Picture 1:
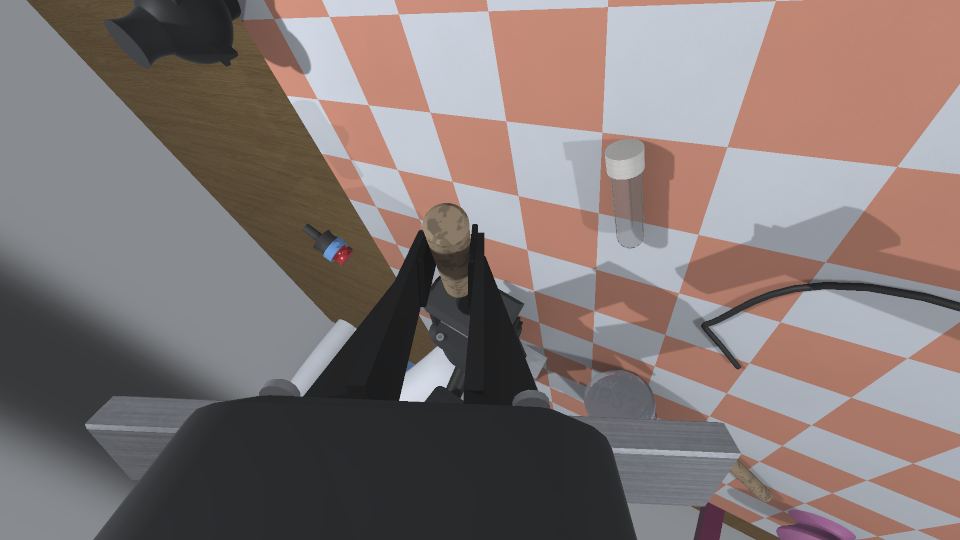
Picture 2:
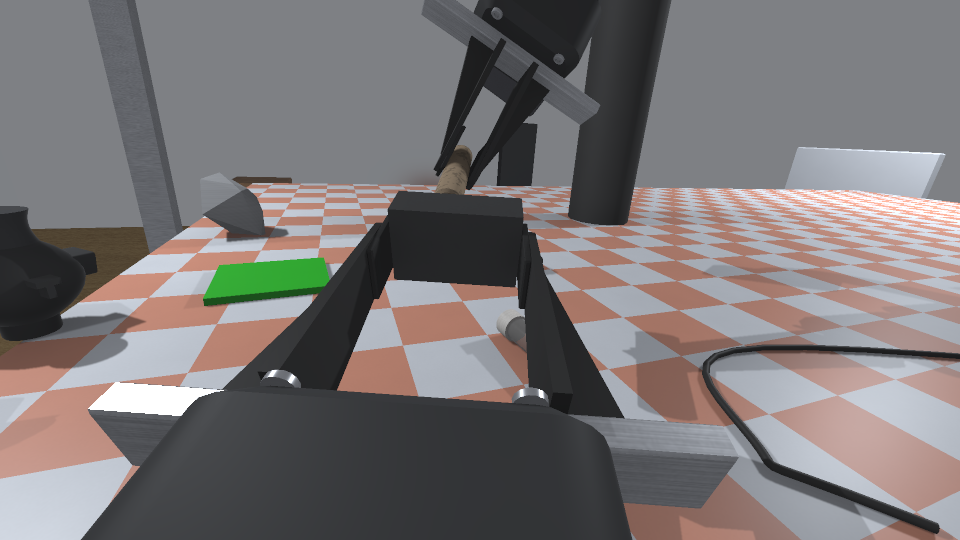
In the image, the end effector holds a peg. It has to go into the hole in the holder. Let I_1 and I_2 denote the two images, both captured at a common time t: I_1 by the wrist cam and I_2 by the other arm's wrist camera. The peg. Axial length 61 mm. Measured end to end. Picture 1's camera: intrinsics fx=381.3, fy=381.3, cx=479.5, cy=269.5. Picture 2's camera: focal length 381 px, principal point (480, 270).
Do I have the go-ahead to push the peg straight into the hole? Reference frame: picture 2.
No. Shift the peg 4.7 mm right and 1.6 mm closer to the camera. Then push it straight in.
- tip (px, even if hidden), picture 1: (458, 284)
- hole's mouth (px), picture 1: (470, 301)
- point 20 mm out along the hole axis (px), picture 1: (468, 290)
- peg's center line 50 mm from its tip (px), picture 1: (449, 238)
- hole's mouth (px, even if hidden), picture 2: (454, 227)
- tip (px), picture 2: (446, 203)
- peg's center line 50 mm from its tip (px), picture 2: (459, 162)
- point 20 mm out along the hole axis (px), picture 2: (459, 203)
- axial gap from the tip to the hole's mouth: 19.6 mm
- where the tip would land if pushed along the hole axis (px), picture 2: (439, 227)
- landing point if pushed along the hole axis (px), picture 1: (461, 294)
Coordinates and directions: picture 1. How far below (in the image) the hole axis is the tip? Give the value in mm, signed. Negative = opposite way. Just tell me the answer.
-2.9
